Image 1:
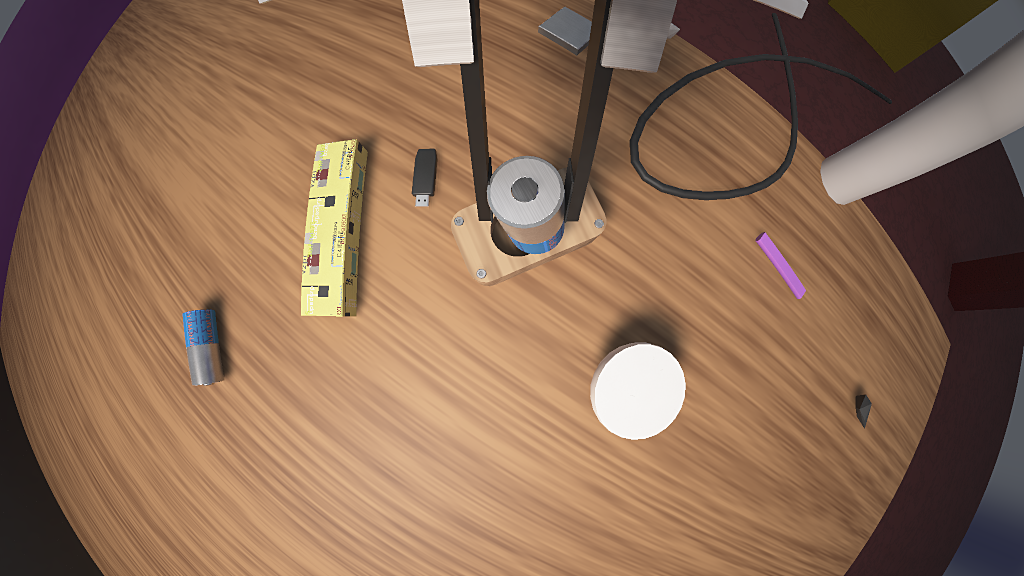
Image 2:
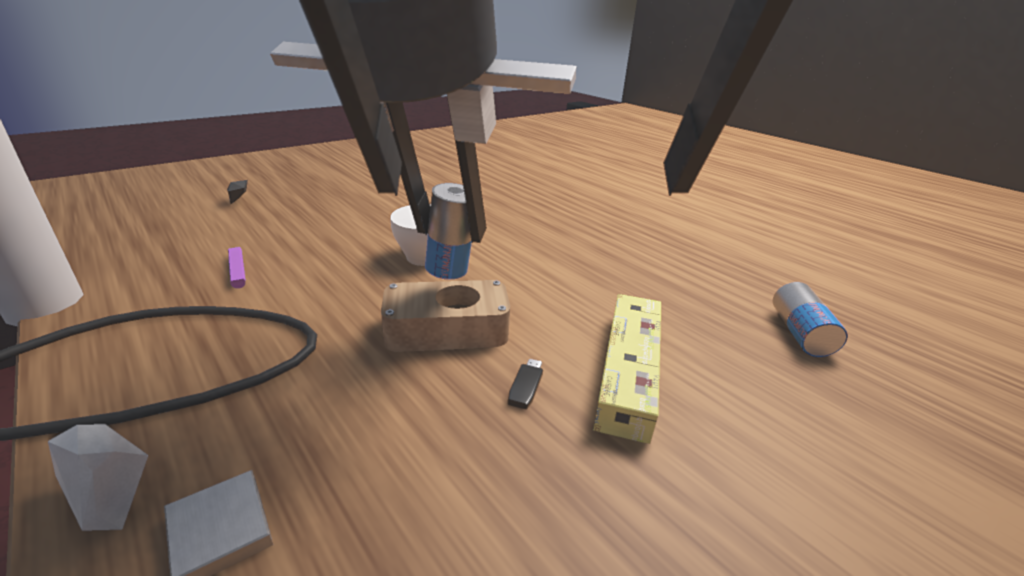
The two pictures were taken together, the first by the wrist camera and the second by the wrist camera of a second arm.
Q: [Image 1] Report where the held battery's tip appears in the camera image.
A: [536, 226]
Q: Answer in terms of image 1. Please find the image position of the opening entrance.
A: [517, 229]
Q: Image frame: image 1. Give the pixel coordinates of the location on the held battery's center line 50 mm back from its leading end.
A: [524, 190]
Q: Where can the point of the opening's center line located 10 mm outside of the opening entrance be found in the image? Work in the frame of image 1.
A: [517, 225]
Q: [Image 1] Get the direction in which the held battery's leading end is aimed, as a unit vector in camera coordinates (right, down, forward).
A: [0.14, 0.07, 0.99]
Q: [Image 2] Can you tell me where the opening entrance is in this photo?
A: [458, 296]
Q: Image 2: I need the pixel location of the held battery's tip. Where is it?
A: [446, 268]
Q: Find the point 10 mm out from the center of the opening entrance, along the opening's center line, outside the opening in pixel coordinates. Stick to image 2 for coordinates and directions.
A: [457, 282]
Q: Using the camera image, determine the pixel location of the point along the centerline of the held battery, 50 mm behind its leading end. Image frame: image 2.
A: [455, 192]
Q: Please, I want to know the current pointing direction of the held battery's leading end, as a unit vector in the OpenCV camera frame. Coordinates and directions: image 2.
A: [-0.18, 0.82, 0.54]
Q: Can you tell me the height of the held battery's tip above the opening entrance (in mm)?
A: 17.1 mm
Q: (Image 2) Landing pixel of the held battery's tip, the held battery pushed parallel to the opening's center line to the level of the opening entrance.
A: [446, 292]
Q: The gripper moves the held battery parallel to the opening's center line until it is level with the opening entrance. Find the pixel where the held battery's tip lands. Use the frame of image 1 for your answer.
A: [534, 234]
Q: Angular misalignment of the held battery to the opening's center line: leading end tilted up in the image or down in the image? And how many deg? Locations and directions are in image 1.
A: 0 degrees
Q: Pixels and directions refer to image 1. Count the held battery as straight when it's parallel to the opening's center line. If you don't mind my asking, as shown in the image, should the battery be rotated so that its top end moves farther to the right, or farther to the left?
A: Its top end should move 8° farther to the right.
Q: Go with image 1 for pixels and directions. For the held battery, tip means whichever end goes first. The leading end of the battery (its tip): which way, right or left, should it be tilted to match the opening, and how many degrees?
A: Left, 8°
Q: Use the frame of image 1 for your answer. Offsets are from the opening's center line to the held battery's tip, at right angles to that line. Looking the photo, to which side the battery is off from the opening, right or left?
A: Right
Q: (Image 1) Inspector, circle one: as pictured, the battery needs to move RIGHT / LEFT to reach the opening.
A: Left
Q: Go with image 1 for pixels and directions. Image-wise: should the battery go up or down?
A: Up
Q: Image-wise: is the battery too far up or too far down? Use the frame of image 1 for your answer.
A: Too far down
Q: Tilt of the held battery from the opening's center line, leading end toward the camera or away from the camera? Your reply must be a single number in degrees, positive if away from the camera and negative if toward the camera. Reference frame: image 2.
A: 3
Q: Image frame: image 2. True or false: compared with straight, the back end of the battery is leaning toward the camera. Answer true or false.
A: true
